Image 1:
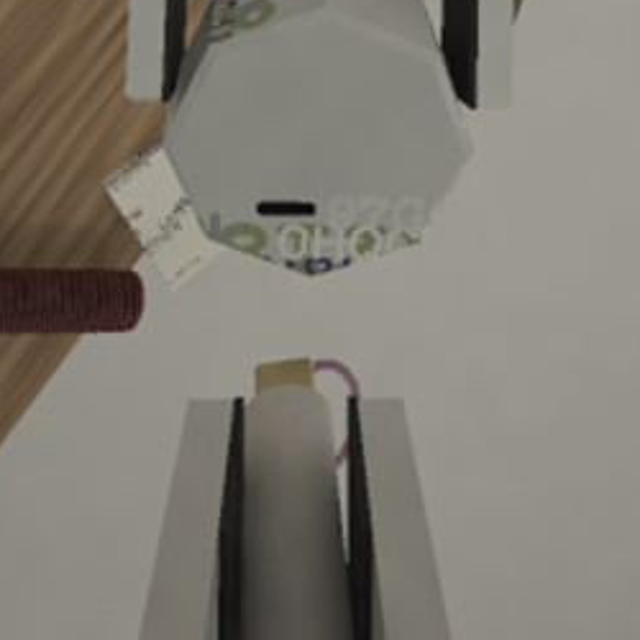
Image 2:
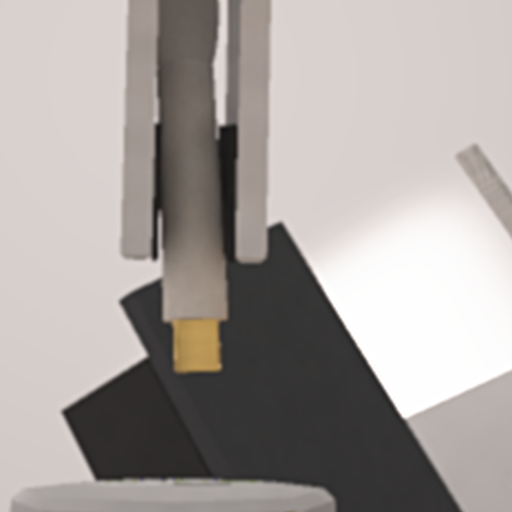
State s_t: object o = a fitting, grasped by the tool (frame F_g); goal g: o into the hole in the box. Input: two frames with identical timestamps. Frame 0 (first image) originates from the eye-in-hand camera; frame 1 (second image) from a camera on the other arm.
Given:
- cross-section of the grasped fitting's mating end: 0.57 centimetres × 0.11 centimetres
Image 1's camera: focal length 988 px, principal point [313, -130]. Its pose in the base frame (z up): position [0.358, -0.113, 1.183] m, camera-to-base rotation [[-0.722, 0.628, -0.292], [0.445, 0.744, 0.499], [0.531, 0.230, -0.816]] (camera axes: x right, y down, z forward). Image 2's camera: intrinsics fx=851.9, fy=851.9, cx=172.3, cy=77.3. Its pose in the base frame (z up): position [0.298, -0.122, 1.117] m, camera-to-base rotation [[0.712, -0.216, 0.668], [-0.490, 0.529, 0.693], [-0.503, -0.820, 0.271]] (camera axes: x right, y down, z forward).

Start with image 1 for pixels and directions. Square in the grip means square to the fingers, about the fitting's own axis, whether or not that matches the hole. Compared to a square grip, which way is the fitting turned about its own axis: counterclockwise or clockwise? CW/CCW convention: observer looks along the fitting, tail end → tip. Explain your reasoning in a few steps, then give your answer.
Across its tip, its midline runs from [255, 369] to [312, 361]
Square in the fingers, that would run from [254, 366] to [313, 363]
So it's rolled about 7° counterclockwise
Answer: Counterclockwise
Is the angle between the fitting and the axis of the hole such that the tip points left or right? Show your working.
Tip at [284, 365]
20 mm back along its center line: [293, 563]
If it were straight, that would be at [284, 568]
The difference has a component of 9.1 px right
At about 12.97 px/mm, that's 9.1 / 12.97 = 0.7 mm
Its tail end leans asin(0.7 / 20) = 2° that way, so its tip points left
Answer: Left
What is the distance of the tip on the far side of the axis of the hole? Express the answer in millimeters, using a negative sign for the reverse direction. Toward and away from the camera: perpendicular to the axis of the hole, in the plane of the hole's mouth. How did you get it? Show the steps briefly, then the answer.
Image 1: tip at [284, 365], hole at [286, 208]
Image 2: tip at [197, 371], hole at [201, 484]
Let g be the gap along the axis, d the offset away from image 1's camera, and s the offset to the right in image 1
s ≈ -0.3 mm
In image 1 it looks 14.2 mm out along the axis: 0.6 g + 0.8 d = 14.2
In image 2 it looks 12.6 mm out along the axis: 1.0 g + 0.06 d = 12.6
Solving: g = 12.1 mm, d = 8.7 mm
Answer: +8.7
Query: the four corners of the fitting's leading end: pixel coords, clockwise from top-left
[254, 364], [312, 356], [313, 365], [255, 373]
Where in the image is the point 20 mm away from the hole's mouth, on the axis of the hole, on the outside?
[286, 356]
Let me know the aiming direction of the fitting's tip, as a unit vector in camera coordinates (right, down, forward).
[-0.06, -0.29, 0.96]
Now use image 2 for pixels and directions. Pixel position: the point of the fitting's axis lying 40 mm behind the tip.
[185, 69]
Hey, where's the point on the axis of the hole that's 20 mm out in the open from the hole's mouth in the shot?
[199, 296]
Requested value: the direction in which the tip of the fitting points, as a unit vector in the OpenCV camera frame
[0.03, 0.94, -0.35]
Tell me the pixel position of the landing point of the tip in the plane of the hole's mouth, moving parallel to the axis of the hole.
[199, 479]
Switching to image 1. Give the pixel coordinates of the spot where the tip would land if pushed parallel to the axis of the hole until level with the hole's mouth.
[283, 277]
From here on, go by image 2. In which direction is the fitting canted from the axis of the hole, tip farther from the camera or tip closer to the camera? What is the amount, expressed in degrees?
Farther, 1 degree
